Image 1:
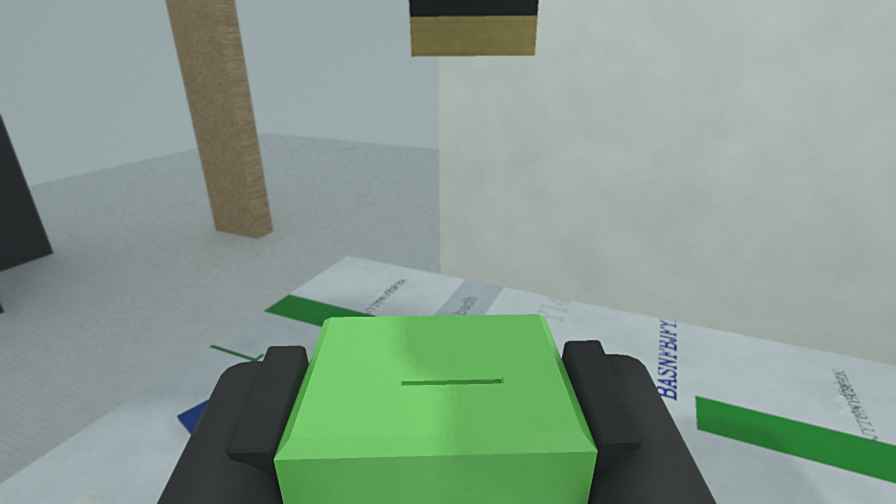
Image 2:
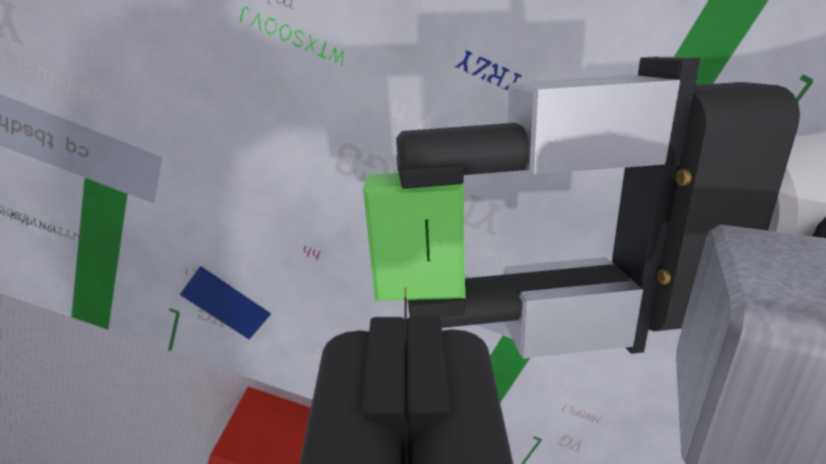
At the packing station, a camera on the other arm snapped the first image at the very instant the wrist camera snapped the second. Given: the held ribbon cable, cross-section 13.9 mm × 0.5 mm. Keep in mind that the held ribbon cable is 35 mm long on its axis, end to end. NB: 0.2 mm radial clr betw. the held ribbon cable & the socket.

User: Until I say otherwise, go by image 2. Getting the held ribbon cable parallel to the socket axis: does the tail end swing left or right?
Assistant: left

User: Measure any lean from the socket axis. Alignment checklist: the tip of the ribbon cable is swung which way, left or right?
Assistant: left

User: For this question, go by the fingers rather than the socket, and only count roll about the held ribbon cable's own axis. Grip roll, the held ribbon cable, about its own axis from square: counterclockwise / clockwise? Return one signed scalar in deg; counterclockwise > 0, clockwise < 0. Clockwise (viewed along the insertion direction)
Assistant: 0

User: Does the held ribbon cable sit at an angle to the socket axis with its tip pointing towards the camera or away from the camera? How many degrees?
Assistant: 1 deg towards

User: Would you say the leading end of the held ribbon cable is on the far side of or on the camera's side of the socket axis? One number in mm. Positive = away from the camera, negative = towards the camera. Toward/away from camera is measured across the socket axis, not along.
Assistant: -2.0

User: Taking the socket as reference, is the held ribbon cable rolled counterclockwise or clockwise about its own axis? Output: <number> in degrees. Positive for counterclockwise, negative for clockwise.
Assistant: -3

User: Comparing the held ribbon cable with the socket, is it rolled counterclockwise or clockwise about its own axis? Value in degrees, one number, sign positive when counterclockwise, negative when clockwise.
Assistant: -3
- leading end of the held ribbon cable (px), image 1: (472, 56)
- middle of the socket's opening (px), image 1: (451, 380)
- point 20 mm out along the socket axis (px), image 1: (452, 254)
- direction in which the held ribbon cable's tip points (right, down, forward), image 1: [0.01, 0.88, 0.48]
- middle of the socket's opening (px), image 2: (427, 241)
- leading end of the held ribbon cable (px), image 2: (405, 314)
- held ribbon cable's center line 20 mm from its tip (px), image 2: (406, 381)
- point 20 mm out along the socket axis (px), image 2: (427, 272)
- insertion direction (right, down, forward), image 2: [0.02, -0.40, 0.92]
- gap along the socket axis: 42.6 mm
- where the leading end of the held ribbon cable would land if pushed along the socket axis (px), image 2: (411, 234)
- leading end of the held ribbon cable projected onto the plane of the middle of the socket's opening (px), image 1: (466, 359)

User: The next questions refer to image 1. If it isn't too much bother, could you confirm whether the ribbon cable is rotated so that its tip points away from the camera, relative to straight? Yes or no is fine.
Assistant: Yes

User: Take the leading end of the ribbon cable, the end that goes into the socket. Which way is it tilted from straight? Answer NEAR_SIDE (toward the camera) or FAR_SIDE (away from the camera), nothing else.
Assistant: FAR_SIDE
